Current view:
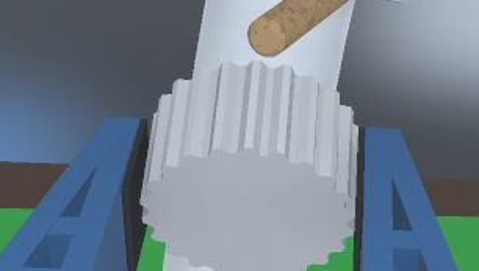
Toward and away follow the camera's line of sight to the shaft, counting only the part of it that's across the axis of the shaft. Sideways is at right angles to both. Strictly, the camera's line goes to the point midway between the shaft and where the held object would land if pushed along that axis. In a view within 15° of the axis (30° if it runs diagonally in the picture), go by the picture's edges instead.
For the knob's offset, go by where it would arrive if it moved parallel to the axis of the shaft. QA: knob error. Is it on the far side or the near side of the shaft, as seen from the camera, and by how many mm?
Near side, 5.4 mm
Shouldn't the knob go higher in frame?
Yes
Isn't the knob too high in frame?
No
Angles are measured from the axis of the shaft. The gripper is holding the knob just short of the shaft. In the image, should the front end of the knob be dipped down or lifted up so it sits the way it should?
down
